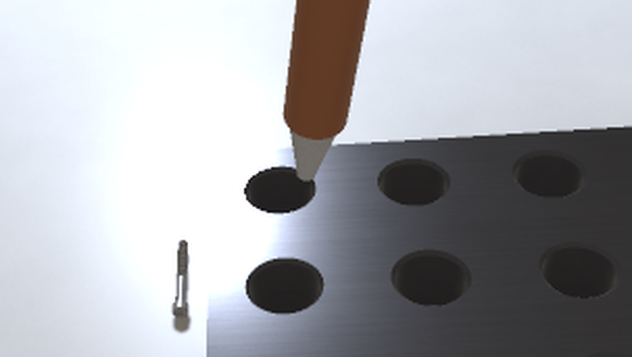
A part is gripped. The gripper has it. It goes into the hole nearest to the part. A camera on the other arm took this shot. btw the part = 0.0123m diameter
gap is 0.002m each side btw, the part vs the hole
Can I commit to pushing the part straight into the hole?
Not yet. Swing the part's top 6.9 degrees to the left and 8.7 degrees further from the camera, pivoting on its lower end. Shift the part 5 mm to the left and 2 mm further from the camera. Then slide it straight in.
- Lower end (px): [303, 191]
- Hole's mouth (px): [284, 285]
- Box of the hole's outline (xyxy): [249, 260, 319, 311]
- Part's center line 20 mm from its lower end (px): [314, 123]
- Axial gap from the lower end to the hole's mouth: 30 mm
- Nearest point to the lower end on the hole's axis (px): [278, 185]
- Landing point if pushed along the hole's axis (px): [306, 291]
